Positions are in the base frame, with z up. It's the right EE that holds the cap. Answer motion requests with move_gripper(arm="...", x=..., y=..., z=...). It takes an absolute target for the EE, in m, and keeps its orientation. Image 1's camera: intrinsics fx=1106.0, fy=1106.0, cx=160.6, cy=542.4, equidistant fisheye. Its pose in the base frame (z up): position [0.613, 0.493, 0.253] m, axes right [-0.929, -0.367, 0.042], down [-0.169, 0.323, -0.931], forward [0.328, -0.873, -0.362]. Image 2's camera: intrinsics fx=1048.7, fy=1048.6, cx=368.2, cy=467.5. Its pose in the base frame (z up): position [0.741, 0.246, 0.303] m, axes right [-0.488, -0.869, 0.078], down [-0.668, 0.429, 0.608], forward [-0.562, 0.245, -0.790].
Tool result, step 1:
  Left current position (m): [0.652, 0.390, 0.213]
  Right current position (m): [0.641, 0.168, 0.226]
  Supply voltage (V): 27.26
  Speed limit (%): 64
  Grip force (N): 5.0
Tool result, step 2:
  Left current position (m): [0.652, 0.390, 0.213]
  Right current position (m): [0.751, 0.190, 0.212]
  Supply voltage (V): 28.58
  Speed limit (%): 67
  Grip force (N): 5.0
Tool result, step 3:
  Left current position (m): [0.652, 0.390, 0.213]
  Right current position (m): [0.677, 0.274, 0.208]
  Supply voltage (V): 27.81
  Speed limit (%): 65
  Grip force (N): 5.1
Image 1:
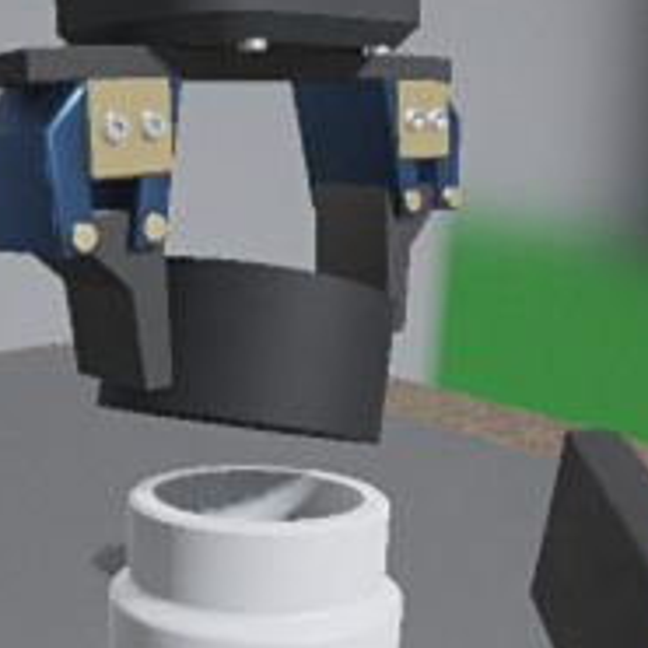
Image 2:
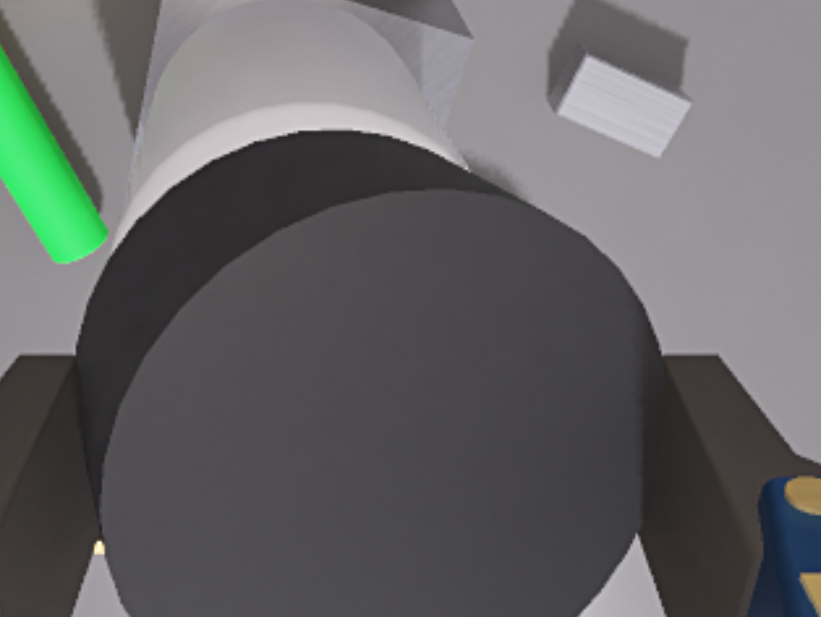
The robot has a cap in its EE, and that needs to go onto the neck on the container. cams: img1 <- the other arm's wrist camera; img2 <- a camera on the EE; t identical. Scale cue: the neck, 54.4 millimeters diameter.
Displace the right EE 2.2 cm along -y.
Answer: move_gripper(arm="right", x=0.677, y=0.252, z=0.208)
